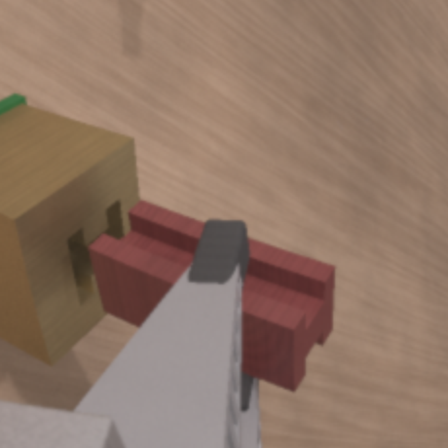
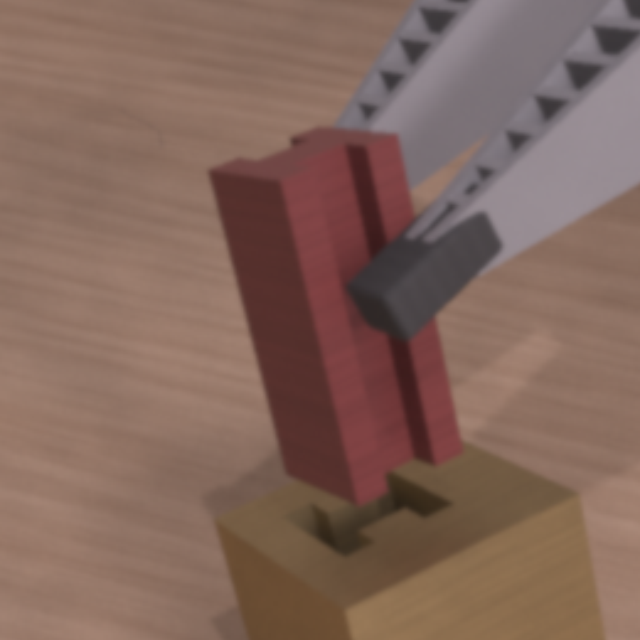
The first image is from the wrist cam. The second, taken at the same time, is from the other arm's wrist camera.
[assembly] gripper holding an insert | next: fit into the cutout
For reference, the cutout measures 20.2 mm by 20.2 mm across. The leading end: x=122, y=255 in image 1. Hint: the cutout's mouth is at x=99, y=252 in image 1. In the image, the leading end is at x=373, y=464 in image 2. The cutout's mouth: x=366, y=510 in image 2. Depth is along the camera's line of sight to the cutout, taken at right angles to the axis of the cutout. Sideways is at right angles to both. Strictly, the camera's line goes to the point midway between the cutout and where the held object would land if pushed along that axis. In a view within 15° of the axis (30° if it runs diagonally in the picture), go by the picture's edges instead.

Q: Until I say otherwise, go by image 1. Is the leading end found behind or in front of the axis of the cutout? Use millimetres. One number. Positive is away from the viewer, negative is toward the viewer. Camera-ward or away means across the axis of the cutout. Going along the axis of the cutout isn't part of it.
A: -3.4

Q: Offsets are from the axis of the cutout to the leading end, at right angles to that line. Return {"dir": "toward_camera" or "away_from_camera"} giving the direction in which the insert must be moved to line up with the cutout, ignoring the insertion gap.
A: {"dir": "away_from_camera"}

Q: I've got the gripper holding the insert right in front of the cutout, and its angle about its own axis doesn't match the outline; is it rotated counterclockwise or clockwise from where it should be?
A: It's rotated 4° counterclockwise from where it should be.

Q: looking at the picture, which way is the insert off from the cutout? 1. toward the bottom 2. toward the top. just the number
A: 2

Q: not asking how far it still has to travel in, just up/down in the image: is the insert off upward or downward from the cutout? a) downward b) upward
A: b
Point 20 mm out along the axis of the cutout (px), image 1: x=165, y=278
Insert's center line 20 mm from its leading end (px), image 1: x=192, y=284
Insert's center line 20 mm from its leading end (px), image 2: x=345, y=345
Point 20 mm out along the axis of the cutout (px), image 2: x=338, y=396
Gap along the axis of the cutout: 8.7 mm
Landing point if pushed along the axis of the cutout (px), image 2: x=384, y=513
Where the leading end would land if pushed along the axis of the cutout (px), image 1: x=94, y=244
